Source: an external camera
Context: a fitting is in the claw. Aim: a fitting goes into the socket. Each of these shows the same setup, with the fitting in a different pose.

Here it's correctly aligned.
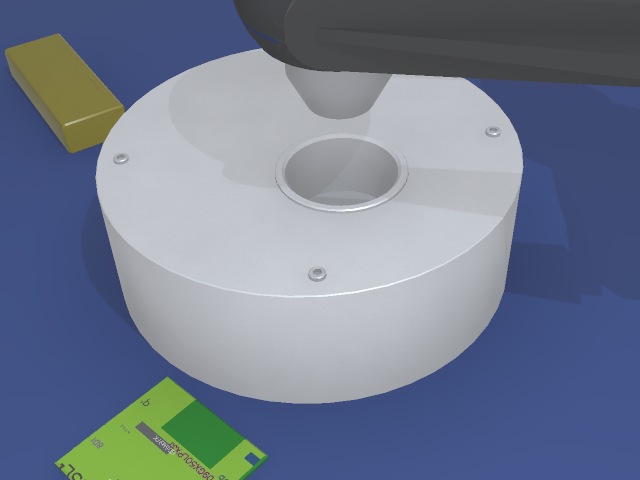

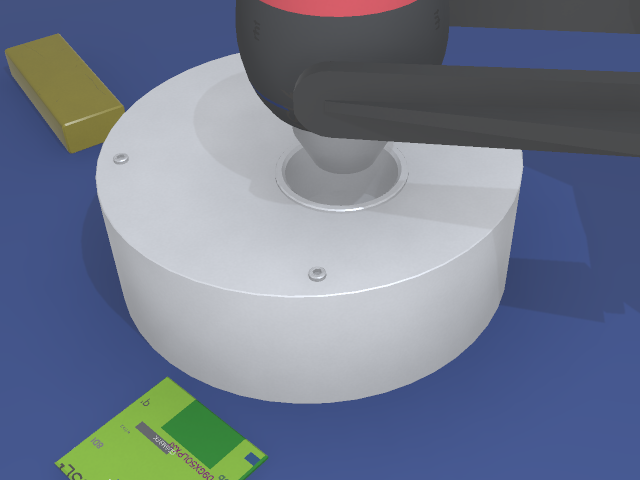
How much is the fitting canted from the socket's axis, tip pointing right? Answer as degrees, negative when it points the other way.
0

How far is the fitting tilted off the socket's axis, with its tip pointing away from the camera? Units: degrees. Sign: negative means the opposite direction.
0

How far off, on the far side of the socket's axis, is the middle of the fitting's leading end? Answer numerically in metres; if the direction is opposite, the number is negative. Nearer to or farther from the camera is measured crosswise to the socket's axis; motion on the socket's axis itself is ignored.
0.001

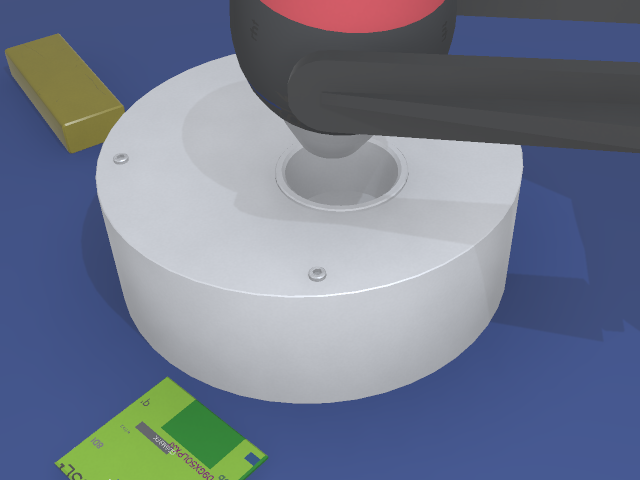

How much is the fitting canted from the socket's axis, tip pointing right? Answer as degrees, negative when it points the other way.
-5

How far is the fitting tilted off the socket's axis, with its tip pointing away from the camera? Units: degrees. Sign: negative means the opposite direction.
11

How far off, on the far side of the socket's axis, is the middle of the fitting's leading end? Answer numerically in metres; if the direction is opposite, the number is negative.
0.000
